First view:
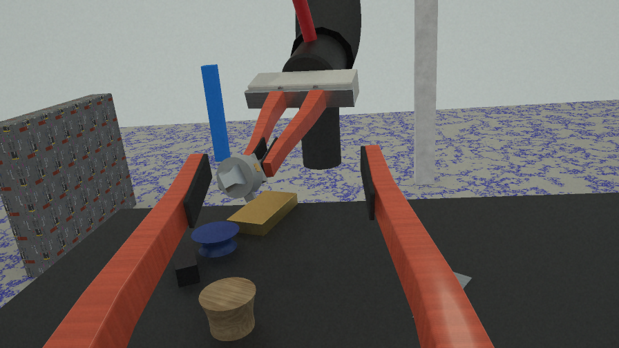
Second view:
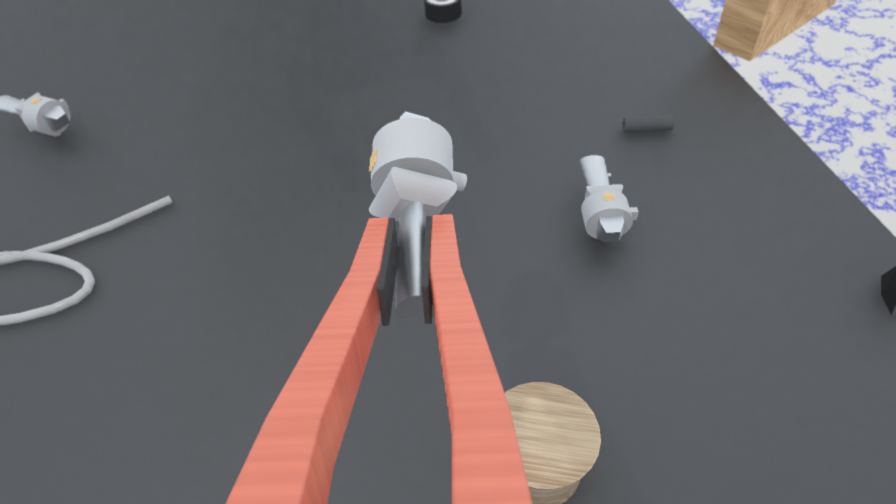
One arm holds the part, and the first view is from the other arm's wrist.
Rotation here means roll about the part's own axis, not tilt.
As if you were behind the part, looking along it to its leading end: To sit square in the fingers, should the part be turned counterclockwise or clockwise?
Counterclockwise
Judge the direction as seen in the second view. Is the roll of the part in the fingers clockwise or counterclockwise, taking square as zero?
Clockwise
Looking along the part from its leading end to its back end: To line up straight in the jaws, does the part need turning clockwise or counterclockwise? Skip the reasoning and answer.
Clockwise
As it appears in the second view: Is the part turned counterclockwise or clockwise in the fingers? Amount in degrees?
Clockwise, 26.7 degrees
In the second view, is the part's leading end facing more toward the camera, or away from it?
Away
